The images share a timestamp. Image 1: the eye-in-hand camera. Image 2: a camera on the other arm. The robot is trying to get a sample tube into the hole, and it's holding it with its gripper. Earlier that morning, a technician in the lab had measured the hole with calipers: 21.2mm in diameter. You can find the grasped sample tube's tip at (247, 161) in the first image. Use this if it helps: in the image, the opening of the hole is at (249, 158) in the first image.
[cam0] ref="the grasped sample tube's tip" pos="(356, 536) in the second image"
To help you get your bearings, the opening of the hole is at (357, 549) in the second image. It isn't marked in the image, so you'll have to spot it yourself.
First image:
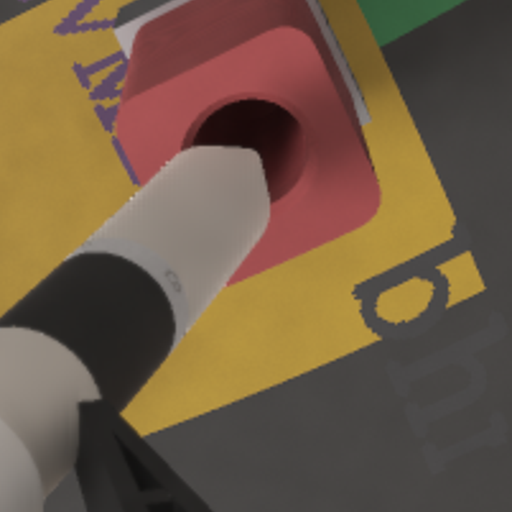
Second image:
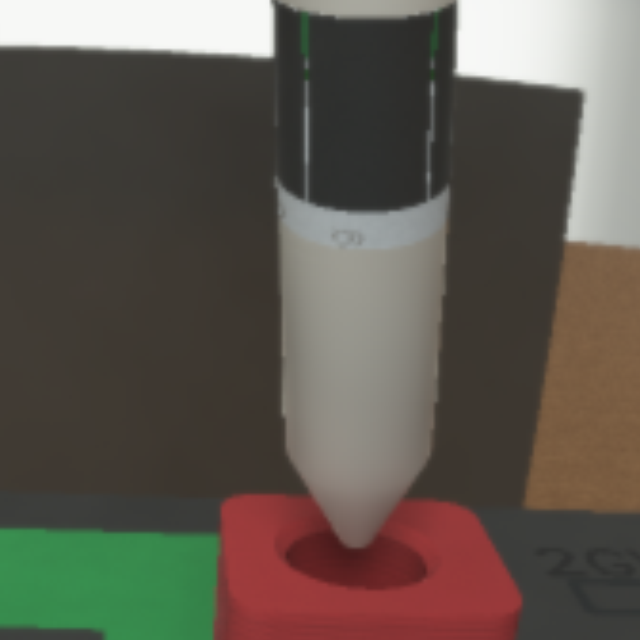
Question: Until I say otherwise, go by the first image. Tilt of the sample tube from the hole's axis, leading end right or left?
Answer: Right
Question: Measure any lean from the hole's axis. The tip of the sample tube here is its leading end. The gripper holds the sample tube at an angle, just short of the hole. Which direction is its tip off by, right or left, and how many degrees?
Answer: Right, 20 degrees
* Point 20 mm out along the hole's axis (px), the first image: (251, 203)
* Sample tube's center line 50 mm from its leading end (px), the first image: (133, 289)
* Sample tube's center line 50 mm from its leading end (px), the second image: (362, 236)
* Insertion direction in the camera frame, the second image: [-0.08, 0.92, 0.39]
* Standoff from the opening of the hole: 0.002 m
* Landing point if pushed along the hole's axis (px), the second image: (354, 549)
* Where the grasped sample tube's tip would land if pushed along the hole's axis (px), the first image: (247, 157)
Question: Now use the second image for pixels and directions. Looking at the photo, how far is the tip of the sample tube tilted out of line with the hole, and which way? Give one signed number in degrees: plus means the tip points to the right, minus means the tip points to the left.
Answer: 4°
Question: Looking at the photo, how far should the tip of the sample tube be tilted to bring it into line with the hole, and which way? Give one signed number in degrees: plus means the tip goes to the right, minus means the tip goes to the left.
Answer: -4°
